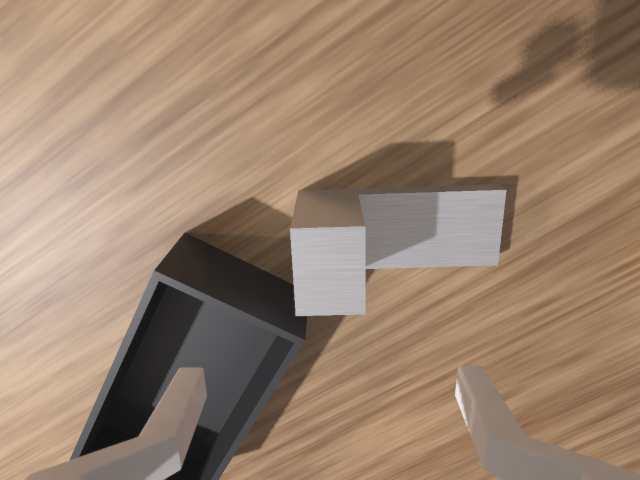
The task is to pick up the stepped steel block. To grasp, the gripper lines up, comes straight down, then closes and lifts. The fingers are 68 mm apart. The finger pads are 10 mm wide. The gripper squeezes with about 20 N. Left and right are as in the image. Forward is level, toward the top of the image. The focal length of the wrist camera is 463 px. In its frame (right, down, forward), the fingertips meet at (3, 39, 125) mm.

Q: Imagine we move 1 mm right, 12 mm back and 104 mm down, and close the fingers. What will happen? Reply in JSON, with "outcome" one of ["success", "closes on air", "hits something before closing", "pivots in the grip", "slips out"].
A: {"outcome": "success"}

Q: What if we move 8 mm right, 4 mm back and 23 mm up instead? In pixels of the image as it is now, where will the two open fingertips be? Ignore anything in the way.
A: (218, 462) and (519, 461)

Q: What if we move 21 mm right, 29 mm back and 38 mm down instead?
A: (293, 380) and (478, 379)
